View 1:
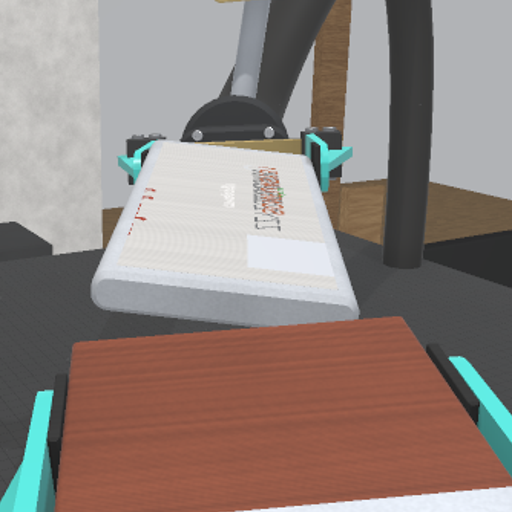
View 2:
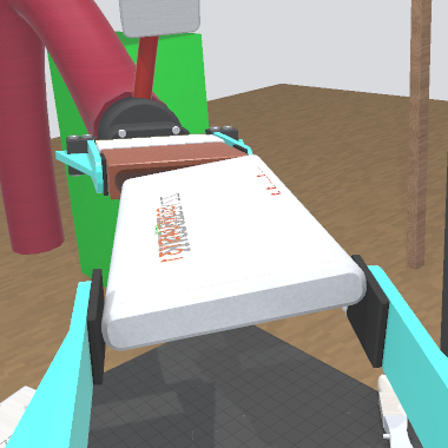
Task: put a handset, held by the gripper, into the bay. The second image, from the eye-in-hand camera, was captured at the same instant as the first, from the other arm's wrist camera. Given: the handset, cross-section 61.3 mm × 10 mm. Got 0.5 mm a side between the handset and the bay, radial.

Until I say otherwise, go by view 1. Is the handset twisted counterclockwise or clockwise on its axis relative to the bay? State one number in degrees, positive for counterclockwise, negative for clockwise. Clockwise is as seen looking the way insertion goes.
8.6

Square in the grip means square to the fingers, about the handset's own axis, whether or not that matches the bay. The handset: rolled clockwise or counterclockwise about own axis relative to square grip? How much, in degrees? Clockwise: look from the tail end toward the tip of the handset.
Counterclockwise, 8.6°

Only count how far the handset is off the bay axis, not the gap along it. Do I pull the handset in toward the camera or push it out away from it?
Push it out away from the camera, 3.4 mm.

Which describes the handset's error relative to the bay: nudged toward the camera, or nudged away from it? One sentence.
It's nudged toward the camera.

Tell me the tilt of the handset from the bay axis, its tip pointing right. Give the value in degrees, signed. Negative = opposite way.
-6.7

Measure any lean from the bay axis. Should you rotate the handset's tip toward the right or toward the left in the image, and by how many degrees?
Toward the right, 6.7°

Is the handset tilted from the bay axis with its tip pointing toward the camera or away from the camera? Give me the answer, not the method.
Toward

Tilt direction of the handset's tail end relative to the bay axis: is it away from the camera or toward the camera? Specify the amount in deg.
Away, 3.9°
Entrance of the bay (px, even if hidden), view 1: x=240, y=362
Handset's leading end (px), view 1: x=224, y=306
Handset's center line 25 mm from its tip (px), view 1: x=225, y=266
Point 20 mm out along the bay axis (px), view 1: x=228, y=319
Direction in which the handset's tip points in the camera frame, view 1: [-0.06, 0.36, -0.93]
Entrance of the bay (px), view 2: x=182, y=177
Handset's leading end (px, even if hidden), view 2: x=192, y=177
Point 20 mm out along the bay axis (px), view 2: x=190, y=184
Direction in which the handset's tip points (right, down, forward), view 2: [-0.05, -0.23, 0.97]
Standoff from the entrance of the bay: 20.3 mm
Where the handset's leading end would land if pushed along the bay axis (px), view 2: x=183, y=170
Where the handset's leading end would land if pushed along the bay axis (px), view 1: x=235, y=349
